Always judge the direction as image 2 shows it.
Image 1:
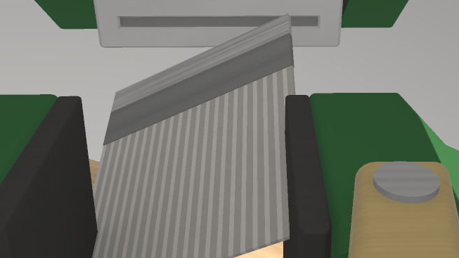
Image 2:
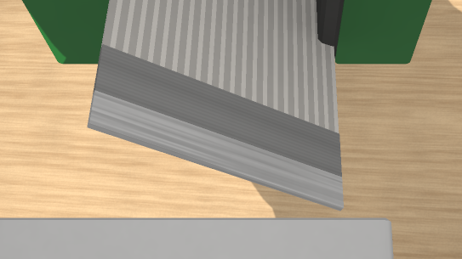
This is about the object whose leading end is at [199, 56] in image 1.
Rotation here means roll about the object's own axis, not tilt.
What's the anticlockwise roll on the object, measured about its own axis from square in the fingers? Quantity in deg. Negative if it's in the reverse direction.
-29
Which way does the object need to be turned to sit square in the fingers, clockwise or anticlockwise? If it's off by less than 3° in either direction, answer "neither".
anticlockwise
